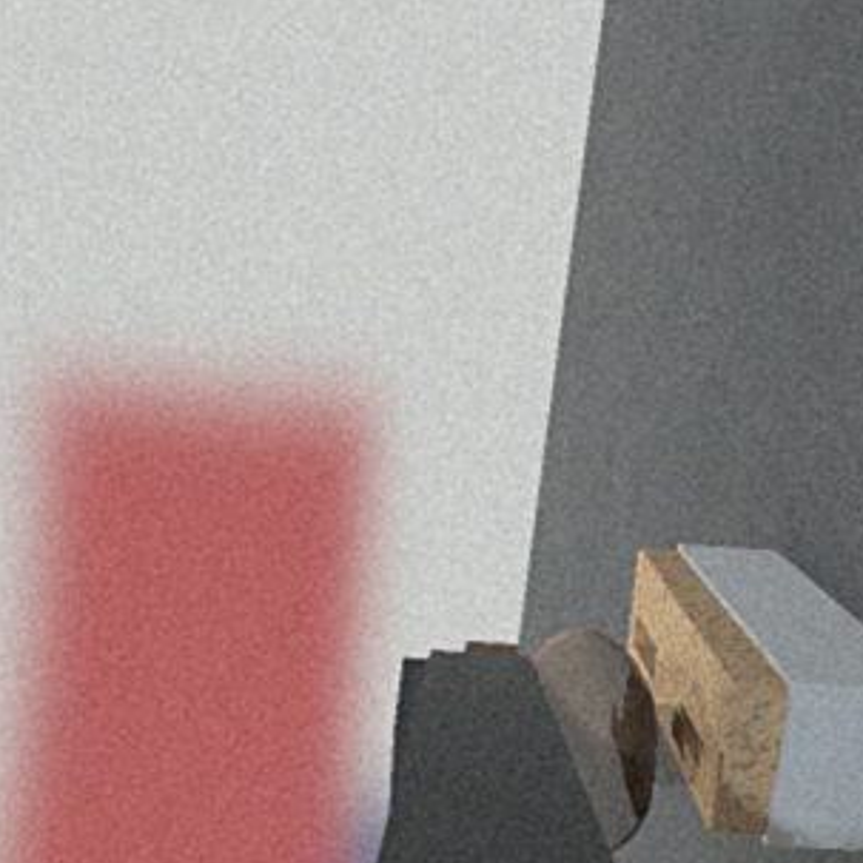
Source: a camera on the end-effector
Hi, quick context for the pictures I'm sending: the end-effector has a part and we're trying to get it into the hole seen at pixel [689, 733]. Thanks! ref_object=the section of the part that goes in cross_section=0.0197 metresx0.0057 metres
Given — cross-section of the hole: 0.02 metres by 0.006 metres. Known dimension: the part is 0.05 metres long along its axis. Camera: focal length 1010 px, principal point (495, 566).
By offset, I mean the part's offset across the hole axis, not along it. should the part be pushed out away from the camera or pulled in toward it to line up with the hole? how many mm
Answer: pushed out away from the camera, 25.4 mm
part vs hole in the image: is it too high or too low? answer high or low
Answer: low
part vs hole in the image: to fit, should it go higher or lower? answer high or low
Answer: high
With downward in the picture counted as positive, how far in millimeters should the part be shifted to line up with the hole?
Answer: -1.7 mm
